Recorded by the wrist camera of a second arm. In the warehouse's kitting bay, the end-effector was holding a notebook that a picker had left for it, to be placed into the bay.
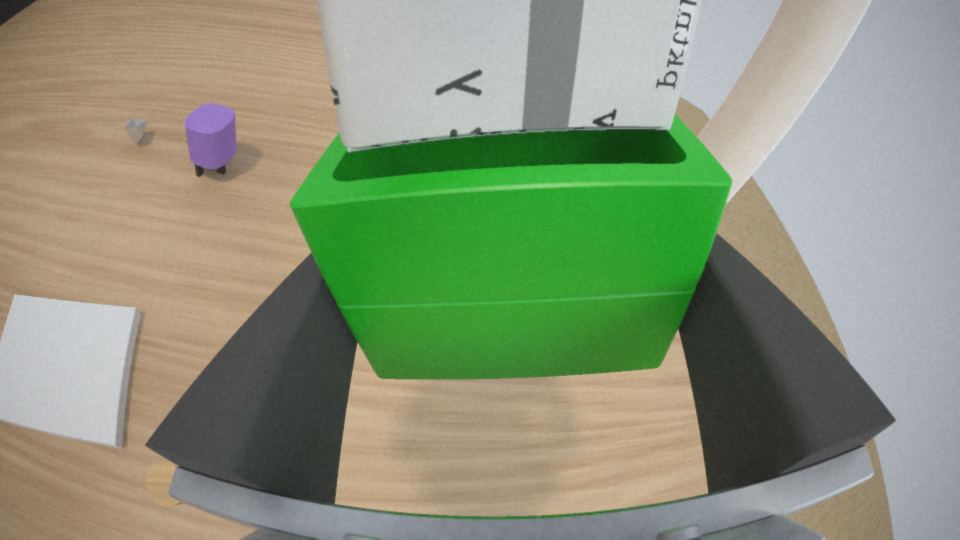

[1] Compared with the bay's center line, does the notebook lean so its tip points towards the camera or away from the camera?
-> away
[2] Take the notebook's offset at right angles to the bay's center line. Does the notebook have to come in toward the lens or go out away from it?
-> in
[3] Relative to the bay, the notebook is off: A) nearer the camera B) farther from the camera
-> B
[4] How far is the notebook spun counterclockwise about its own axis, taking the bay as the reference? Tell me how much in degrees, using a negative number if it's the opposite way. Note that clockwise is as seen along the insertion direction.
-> 13
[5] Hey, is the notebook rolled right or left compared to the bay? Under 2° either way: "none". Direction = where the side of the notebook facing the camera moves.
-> right
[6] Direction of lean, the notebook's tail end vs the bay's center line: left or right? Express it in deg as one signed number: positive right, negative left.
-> 6
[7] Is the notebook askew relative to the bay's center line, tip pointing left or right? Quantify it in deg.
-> left, 6°
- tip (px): x=508, y=108
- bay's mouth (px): x=507, y=134
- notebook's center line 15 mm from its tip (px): x=512, y=26
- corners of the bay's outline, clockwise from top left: x=363, y=125, x=648, y=108, x=694, y=164, x=325, y=184
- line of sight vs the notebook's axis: 66°
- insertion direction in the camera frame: [0.10, 0.71, 0.69]
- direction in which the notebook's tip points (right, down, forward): [-0.01, 0.68, 0.73]
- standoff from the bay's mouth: 3.5 mm
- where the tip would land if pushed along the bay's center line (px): x=509, y=125
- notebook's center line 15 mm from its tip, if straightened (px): x=502, y=26
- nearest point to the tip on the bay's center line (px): x=506, y=116
